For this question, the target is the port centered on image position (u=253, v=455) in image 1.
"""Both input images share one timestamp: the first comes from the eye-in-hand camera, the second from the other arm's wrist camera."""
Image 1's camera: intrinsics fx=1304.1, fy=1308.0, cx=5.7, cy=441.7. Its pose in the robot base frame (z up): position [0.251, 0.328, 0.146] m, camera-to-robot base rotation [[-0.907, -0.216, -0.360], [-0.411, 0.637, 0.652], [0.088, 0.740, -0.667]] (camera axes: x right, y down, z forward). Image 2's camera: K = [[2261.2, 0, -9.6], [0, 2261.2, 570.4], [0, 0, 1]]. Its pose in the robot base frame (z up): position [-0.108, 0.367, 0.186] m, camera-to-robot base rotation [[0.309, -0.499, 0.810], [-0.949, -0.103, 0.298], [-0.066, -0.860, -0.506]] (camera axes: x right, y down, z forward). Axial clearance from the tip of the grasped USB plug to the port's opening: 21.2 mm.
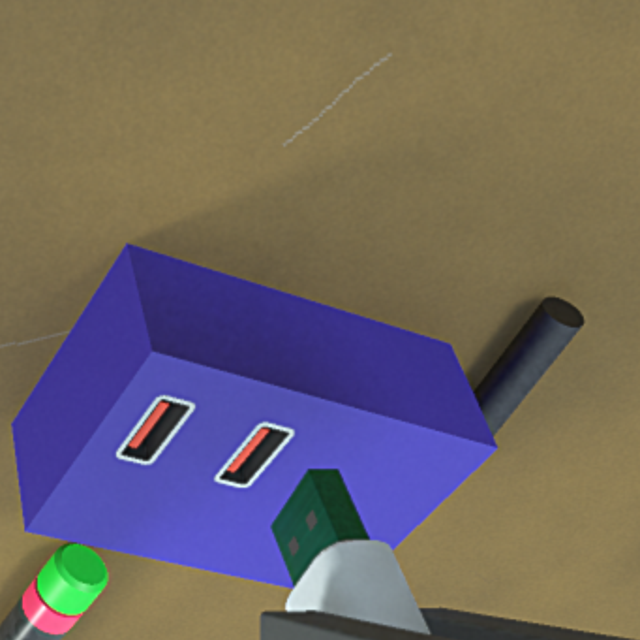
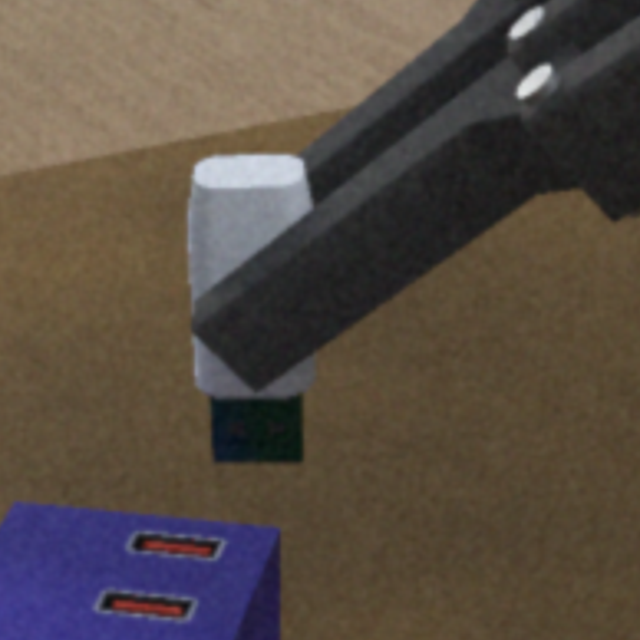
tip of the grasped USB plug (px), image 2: (258, 454)
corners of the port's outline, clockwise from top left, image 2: (107, 591), (193, 601), (185, 619), (97, 609)
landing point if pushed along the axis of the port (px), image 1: (266, 379)
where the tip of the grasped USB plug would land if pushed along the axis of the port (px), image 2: (259, 590)
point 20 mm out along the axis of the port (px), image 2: (141, 477)
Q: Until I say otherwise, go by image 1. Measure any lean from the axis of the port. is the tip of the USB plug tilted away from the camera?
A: no
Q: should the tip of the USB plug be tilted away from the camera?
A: yes
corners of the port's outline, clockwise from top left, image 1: (262, 424), (290, 432), (245, 485), (217, 478)
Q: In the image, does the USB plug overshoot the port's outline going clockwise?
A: No.
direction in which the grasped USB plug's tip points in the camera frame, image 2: [0.10, 0.80, 0.59]
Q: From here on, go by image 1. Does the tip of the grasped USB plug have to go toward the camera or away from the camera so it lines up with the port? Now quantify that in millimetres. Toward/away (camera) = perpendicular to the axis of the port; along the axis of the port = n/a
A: away, 15.3 mm
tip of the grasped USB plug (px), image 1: (303, 497)
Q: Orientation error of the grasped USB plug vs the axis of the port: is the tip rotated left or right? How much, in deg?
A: left, 5°
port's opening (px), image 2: (145, 605)
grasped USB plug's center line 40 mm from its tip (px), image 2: (249, 185)
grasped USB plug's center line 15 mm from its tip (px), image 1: (344, 595)
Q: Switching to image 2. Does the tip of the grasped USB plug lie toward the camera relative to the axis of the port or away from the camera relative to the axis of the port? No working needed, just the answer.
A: away
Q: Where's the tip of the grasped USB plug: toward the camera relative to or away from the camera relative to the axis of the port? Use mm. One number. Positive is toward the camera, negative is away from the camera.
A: -3.4
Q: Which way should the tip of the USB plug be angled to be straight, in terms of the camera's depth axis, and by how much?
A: Toward the camera, 6°
